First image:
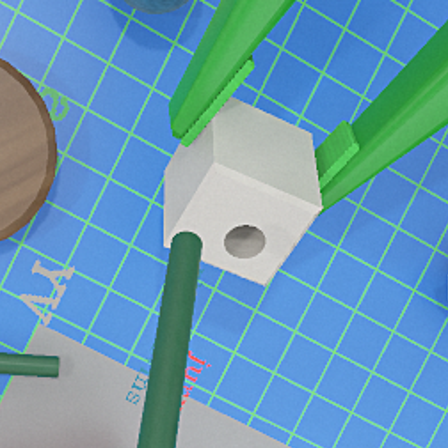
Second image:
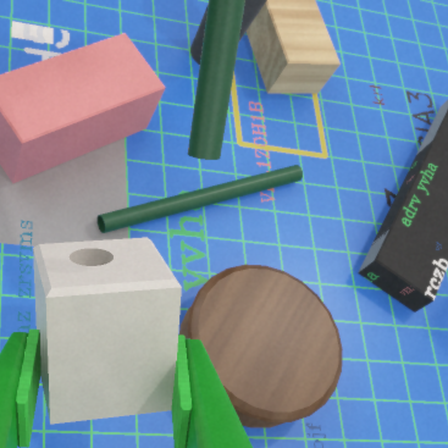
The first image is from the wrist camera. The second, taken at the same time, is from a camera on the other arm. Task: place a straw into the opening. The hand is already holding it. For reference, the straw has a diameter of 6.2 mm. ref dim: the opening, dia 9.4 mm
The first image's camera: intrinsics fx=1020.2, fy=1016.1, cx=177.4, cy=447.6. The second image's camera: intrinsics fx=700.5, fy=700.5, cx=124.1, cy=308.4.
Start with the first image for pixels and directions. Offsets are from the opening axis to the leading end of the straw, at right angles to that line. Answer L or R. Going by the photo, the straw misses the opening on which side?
L

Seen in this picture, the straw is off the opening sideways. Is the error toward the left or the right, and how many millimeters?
Toward the left, 12 mm

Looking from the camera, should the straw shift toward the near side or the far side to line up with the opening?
Far side

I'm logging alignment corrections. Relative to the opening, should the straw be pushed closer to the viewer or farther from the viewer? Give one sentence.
It should be pushed farther from the viewer.

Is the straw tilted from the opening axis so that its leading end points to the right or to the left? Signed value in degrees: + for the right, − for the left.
5.4

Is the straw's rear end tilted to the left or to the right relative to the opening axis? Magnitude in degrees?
5.4° left
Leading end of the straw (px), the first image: (186, 244)
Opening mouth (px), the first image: (244, 242)
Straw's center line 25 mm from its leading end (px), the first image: (173, 329)
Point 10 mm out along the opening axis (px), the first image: (246, 270)
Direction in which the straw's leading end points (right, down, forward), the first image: [0.10, -0.75, 0.66]
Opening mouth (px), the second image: (91, 256)
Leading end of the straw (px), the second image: (203, 155)
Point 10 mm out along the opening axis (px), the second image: (91, 211)
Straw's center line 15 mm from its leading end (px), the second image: (216, 72)
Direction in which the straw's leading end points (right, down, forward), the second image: [-0.10, 0.90, 0.42]
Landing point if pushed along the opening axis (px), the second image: (195, 270)
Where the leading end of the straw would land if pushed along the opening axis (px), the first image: (186, 174)
